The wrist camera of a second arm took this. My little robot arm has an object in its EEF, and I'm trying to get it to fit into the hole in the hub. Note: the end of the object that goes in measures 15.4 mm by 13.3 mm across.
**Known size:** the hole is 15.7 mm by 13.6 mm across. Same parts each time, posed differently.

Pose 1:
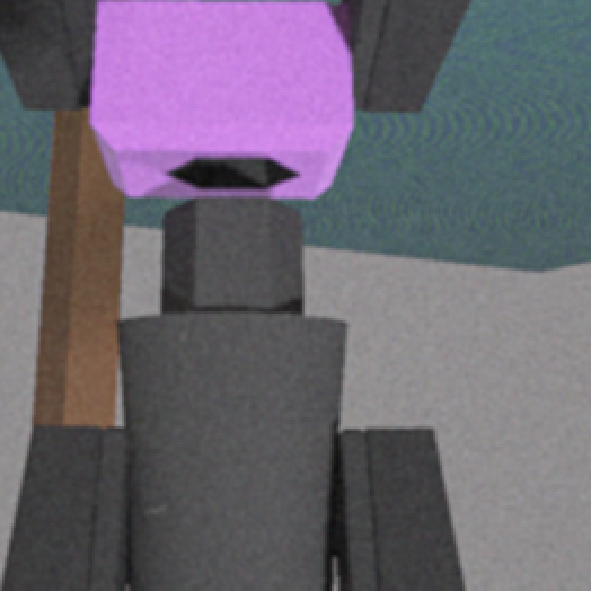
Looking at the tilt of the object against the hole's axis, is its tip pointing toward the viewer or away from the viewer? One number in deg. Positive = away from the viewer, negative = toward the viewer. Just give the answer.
0

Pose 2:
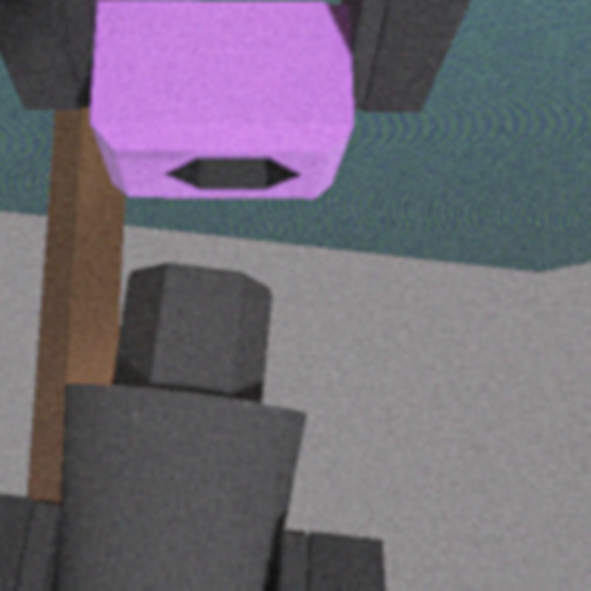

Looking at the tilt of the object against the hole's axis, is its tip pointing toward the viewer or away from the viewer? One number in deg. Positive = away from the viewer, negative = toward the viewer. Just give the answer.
1

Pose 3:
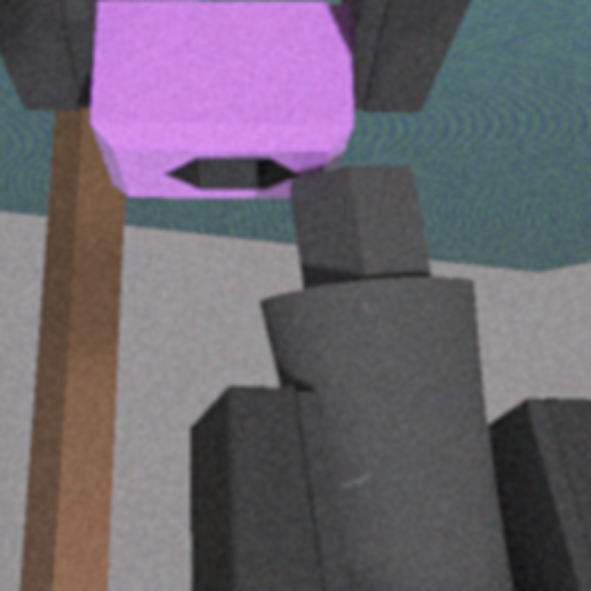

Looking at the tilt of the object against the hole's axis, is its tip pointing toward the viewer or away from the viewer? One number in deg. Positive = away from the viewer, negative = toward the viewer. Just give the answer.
-1

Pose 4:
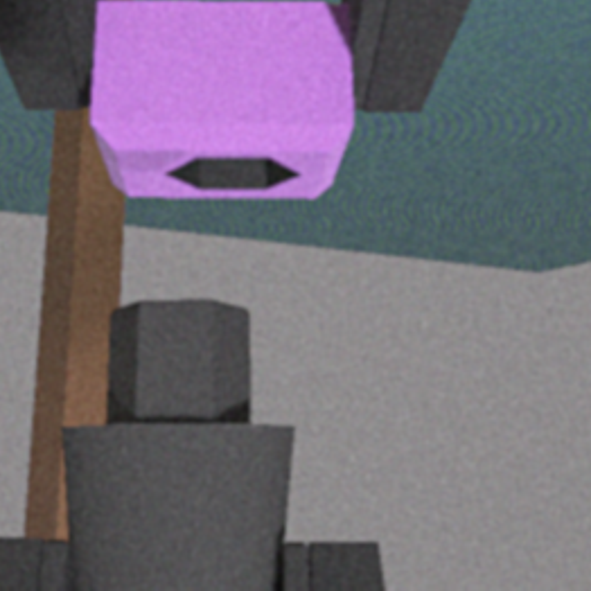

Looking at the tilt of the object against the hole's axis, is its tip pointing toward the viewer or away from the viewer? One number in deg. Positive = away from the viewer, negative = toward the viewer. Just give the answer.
0

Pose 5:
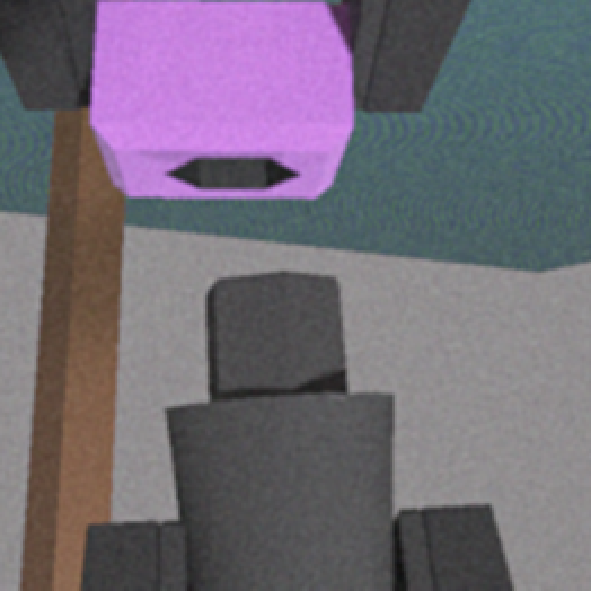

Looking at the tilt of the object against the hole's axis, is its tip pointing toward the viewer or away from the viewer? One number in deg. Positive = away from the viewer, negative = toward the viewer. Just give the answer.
0

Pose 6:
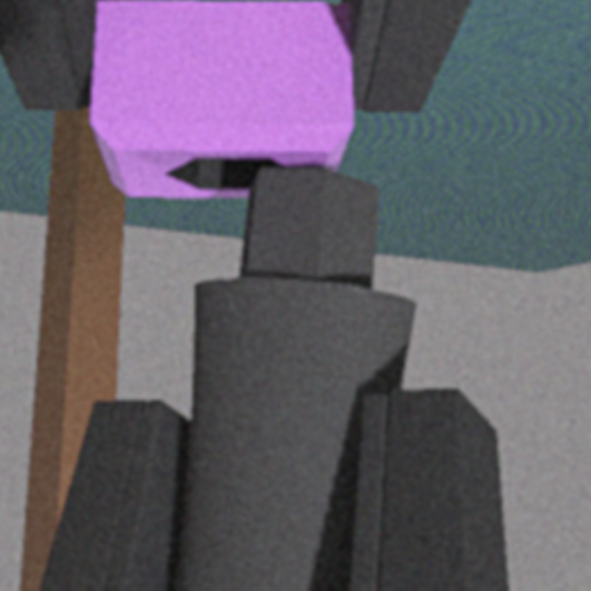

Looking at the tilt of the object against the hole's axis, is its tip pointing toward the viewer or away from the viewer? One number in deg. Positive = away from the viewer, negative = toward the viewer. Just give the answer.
1

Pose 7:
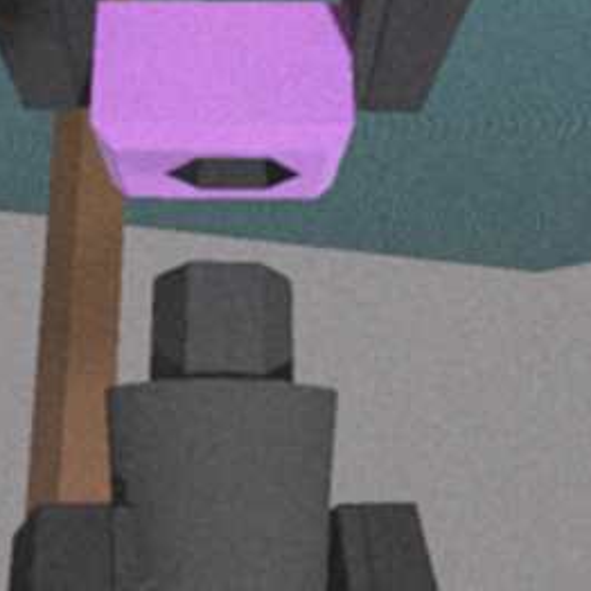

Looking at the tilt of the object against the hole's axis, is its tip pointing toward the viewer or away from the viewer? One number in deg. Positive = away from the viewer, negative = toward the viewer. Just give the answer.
4

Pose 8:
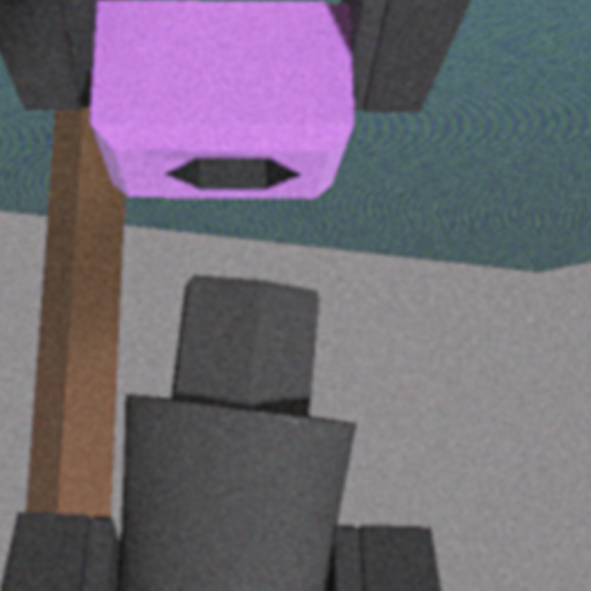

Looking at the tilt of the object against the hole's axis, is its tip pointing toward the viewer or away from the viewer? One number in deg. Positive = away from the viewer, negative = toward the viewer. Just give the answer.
-5
